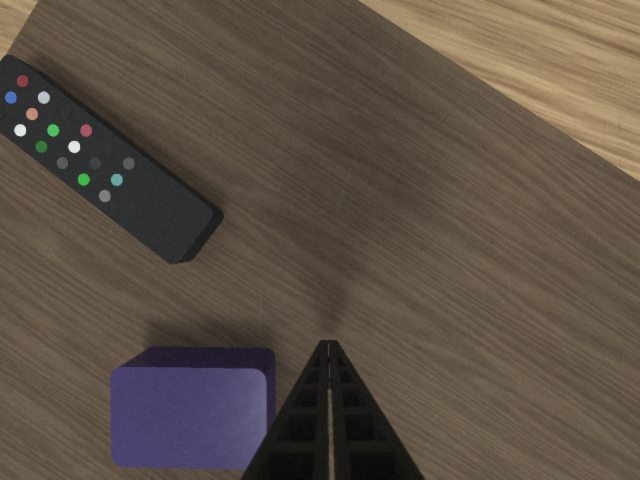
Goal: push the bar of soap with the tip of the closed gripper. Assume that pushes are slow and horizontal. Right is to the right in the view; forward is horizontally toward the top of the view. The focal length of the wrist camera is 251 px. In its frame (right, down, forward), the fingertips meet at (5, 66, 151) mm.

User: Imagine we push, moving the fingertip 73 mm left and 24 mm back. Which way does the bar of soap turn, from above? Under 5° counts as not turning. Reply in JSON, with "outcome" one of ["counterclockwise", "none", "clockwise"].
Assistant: {"outcome": "counterclockwise"}

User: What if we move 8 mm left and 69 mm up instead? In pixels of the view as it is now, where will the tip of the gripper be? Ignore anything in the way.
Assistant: (306, 441)

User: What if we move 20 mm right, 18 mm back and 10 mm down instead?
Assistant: (360, 370)

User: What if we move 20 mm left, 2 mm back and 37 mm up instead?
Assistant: (285, 390)

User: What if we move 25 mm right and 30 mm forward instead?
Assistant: (370, 300)

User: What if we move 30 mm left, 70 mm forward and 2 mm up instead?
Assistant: (279, 233)

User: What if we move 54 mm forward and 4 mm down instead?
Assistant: (328, 258)
